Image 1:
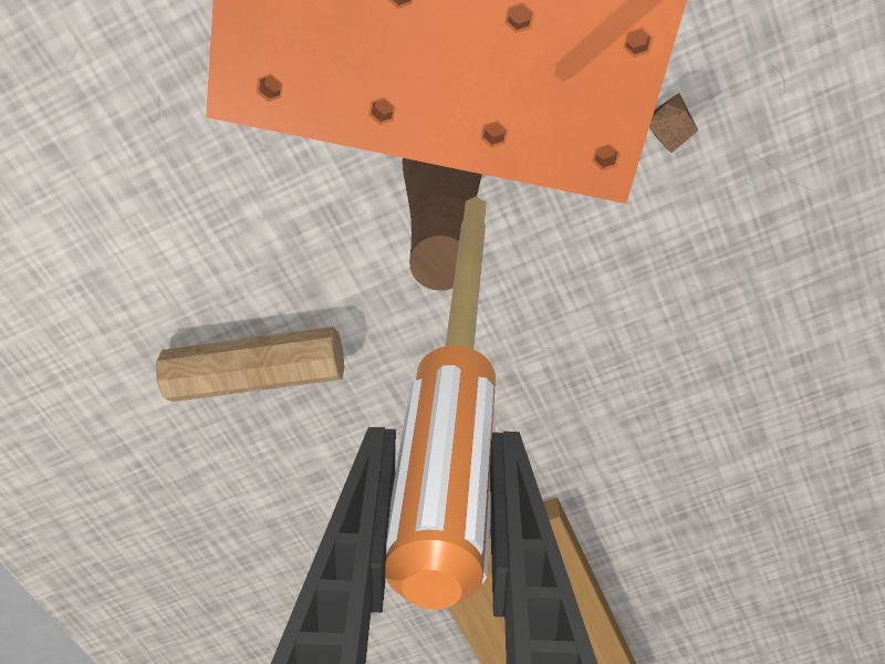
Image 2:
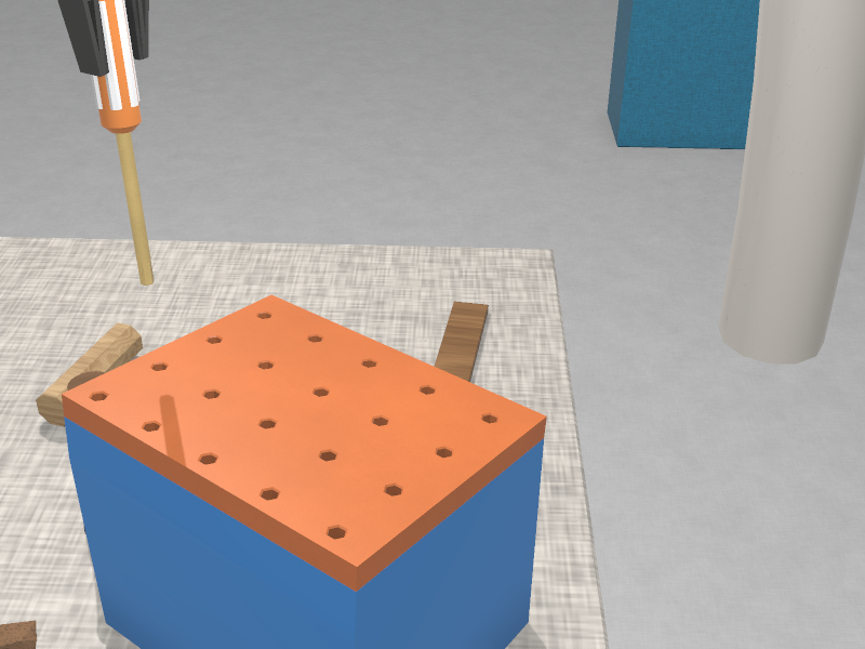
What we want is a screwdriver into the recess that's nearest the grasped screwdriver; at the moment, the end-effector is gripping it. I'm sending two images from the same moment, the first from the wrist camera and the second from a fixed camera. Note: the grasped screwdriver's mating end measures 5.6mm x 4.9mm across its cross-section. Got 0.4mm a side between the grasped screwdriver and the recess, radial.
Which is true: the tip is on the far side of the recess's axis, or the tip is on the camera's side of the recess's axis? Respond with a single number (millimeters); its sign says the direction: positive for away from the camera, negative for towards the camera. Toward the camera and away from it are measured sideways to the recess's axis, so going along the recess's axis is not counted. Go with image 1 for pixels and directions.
+5.7

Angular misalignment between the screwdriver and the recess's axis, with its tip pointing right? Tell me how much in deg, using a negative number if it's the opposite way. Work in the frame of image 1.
-1.2

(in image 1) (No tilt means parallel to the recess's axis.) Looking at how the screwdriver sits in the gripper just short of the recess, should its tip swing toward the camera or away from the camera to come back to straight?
Its tip should swing 5.3° away from the camera.

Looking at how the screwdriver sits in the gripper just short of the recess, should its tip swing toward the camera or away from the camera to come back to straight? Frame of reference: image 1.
Its tip should swing 5.3° away from the camera.

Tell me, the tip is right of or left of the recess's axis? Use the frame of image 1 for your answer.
Left

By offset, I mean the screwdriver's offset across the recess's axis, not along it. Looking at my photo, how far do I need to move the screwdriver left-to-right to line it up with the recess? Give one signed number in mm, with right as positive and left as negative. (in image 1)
+2.0 mm

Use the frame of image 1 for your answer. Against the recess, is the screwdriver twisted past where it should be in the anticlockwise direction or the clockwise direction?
anticlockwise

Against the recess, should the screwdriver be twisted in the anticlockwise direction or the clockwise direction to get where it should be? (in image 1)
clockwise
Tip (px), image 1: (475, 206)
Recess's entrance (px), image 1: (494, 134)
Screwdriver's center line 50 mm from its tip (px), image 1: (462, 326)
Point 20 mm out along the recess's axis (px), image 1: (490, 161)
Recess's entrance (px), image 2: (159, 366)
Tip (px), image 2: (147, 283)
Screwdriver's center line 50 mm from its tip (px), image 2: (128, 164)
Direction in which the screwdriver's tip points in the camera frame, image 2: [0.03, 0.89, 0.45]
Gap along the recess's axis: 36.3 mm
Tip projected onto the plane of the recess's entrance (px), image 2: (153, 360)
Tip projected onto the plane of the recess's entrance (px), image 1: (484, 152)

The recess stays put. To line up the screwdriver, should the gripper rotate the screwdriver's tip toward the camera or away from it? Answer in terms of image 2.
Rotate the tip 3.2° away from the camera.

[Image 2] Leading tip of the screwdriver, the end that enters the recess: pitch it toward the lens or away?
Away

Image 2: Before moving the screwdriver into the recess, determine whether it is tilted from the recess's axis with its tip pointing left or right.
Right
